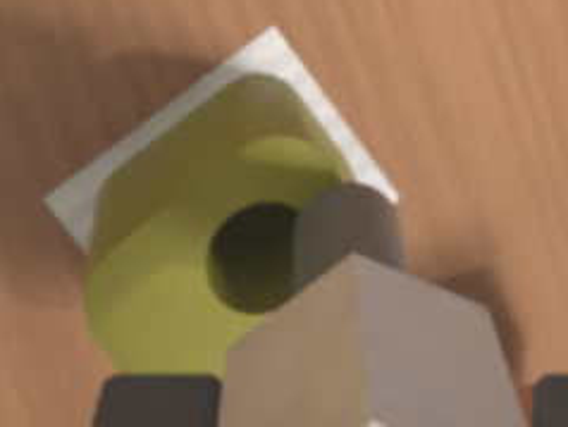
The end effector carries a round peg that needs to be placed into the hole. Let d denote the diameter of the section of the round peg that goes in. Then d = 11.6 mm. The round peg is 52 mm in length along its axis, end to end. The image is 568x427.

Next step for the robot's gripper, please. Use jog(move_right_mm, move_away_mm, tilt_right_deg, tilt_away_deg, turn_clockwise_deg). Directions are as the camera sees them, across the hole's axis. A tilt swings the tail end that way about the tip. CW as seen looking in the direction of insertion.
jog(-9.1, -0.4, 7, 2, 0)

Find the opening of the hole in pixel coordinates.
x=262, y=258

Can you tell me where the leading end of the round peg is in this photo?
x=347, y=235

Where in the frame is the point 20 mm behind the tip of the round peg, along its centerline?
x=358, y=336

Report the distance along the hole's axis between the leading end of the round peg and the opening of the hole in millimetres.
1.8 mm

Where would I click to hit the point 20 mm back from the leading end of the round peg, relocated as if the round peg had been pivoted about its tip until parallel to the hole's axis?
x=385, y=333

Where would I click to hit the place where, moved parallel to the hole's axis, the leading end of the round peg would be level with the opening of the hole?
x=344, y=228

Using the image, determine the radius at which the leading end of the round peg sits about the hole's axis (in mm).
9.1
